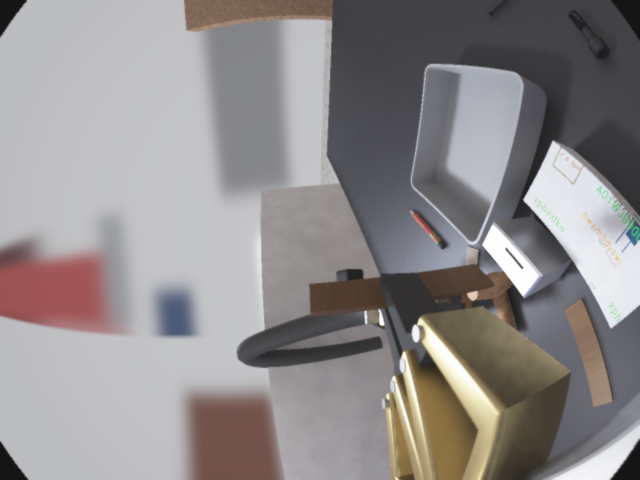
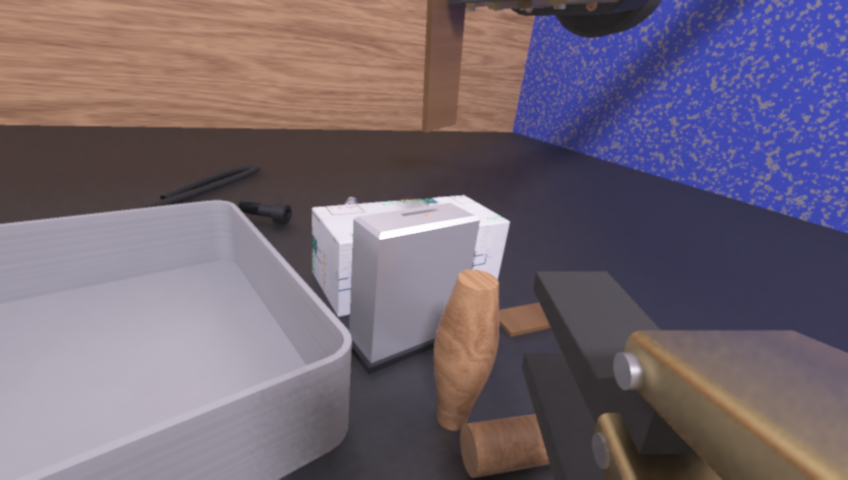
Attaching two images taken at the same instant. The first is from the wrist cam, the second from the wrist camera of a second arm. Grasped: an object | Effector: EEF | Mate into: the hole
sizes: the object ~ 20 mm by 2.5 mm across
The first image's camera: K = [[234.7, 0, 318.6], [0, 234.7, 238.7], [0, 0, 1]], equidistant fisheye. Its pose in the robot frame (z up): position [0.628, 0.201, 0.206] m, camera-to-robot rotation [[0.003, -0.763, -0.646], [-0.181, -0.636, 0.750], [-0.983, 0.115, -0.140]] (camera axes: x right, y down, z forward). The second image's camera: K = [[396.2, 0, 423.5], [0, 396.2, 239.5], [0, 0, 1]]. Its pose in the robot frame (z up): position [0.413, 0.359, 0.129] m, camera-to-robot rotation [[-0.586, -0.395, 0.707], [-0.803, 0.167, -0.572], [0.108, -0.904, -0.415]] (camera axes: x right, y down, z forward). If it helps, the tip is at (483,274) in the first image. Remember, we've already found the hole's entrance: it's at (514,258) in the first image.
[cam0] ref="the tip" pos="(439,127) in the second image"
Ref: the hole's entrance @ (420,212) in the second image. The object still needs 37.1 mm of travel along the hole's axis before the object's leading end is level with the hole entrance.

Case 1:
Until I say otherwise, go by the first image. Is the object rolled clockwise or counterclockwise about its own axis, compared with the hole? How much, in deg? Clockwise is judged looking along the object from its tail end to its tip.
counterclockwise, 14 degrees
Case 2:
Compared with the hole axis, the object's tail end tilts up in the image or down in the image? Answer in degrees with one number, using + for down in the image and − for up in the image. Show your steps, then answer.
Tip at (483,274)
50 mm back along its center line: (405,288)
If it were straight, that would be at (410,295)
The difference has a component of 7.4 px up in the image
At about 2.12 px/mm, that's 7.4 / 2.12 = 3.5 mm
Its tail end leans asin(3.5 / 50) = 4° that way, so its tip points down in the image
Answer: -4
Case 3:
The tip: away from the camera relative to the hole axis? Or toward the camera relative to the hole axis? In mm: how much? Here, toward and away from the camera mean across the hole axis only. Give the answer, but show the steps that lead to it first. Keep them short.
The first image: tip at (483,274), hole at (514,258)
The second image: tip at (439,127), hole at (420,212)
Let g be the gap along the axis, d the offset away from the first image's camera, and s the offset downward in the first image
s ≈ 4.0 mm
In the first image it looks 19.5 mm out along the axis: 0.58 g + 0.81 d - 0.02 s = 19.5
In the second image it looks 35.8 mm out along the axis: 0.94 g - 0.35 d + 0.03 s = 35.8
Solving: g = 37.1 mm, d = -2.4 mm
Answer: toward, 2.4 mm
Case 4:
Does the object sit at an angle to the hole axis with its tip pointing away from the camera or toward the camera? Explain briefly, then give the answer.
If it were straight, the object would be seen about 44° from end-on
It's seen about 50° from end-on
Its tail end leans 50 - 44 = 6° away from the camera, so its tip points toward the camera
Answer: toward
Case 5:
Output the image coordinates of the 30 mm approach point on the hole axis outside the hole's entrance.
(487,266)
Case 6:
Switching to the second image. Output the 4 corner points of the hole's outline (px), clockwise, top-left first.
(400,213), (436,208), (440,210), (403,216)
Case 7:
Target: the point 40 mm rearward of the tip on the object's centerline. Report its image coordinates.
(446,18)
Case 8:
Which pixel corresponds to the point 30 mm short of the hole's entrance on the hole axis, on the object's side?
(428,145)
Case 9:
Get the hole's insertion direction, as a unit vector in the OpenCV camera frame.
[-0.11, 0.90, 0.41]
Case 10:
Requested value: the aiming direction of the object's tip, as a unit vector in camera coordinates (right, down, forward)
[-0.04, 0.86, 0.51]
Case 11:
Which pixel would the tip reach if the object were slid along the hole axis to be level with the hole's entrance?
(429,210)
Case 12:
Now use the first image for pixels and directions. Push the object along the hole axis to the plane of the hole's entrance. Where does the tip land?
(518,263)
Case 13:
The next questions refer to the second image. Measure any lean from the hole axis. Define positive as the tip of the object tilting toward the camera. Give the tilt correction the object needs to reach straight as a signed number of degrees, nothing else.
6
